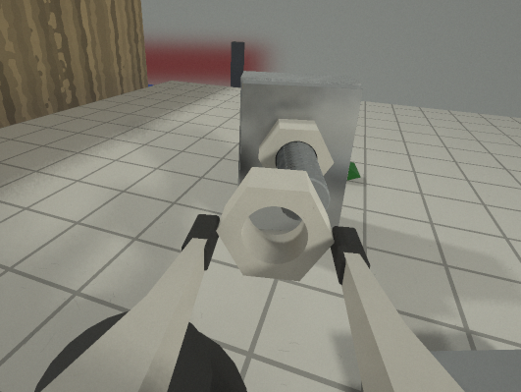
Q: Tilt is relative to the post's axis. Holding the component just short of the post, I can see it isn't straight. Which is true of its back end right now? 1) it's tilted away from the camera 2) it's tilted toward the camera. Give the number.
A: 2
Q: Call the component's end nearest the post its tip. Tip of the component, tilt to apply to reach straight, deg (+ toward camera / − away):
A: 5°
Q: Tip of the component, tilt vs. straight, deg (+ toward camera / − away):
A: -5°
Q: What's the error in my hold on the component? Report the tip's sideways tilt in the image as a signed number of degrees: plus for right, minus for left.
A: 2°
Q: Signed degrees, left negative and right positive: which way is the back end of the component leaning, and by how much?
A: -2°
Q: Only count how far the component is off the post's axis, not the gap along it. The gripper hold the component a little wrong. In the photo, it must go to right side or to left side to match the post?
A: Right side
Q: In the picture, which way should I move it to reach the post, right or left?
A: right
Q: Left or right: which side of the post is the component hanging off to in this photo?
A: left
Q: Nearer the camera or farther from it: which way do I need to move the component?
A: Farther from it.
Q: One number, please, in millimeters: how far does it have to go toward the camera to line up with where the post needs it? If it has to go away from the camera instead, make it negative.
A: -2.2 mm
